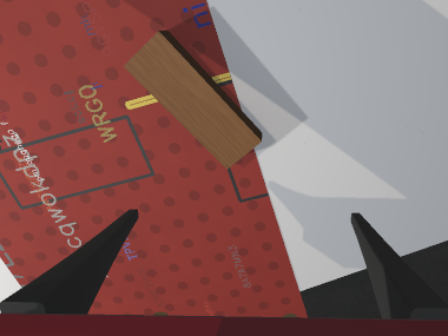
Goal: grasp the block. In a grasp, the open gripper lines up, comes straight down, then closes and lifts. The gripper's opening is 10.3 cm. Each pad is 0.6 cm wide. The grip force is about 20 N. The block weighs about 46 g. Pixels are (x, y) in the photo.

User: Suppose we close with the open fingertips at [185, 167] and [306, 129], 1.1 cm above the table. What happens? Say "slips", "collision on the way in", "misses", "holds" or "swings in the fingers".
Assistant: slips
